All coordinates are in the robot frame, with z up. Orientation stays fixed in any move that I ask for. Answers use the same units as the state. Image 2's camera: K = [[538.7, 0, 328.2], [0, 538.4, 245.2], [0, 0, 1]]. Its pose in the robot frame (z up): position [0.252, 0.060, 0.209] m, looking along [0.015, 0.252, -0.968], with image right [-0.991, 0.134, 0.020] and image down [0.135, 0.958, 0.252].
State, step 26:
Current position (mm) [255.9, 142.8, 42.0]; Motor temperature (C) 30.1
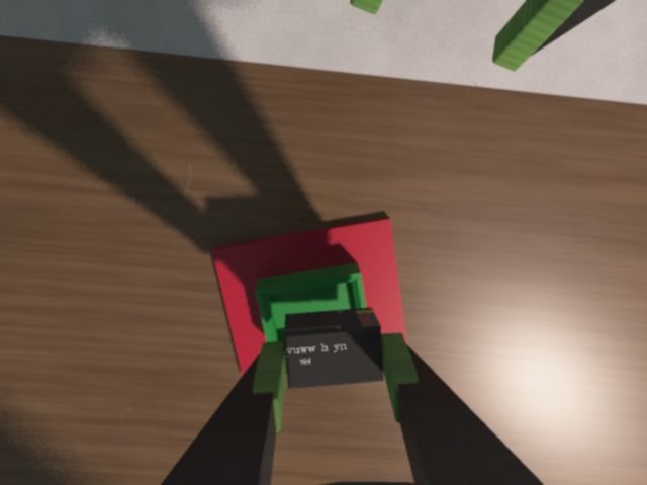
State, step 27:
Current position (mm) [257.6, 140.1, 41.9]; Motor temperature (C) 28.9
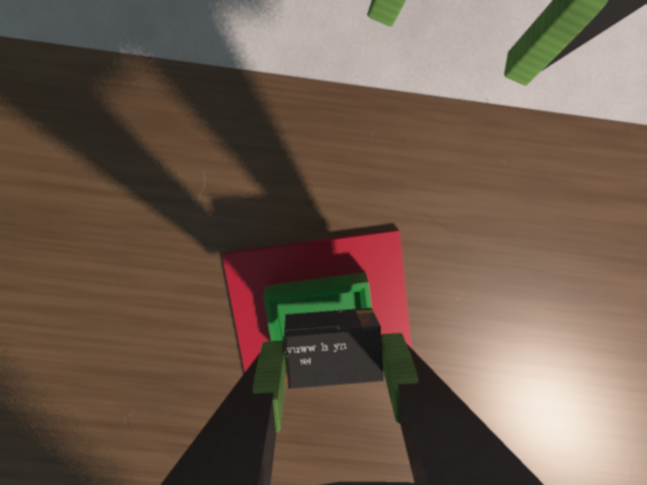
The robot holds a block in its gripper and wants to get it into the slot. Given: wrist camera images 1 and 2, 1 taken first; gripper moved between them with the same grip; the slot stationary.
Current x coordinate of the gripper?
257.6 mm

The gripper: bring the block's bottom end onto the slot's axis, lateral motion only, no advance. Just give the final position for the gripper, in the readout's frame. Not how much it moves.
[260.9, 140.1, 41.9]

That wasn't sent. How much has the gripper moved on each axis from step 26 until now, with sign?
[1.7, -2.7, -0.1]
